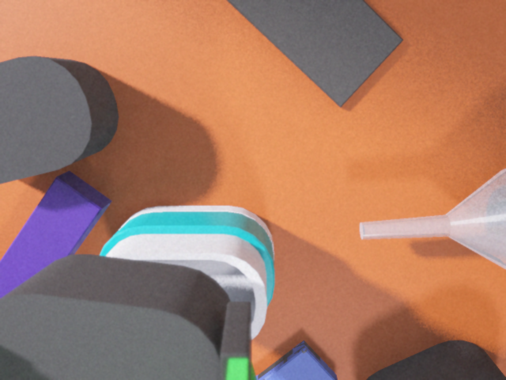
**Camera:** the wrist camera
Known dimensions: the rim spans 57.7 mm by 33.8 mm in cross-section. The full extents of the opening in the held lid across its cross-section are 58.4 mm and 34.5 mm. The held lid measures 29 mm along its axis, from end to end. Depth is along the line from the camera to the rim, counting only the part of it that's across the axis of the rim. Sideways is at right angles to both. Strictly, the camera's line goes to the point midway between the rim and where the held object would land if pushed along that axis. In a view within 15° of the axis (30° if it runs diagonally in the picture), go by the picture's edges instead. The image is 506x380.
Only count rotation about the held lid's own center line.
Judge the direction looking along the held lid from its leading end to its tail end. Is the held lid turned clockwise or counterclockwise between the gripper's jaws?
Counterclockwise

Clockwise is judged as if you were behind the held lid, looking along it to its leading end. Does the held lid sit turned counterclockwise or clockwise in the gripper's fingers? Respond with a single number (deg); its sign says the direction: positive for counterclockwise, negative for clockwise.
-7

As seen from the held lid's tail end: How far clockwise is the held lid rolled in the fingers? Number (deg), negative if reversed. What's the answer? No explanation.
7
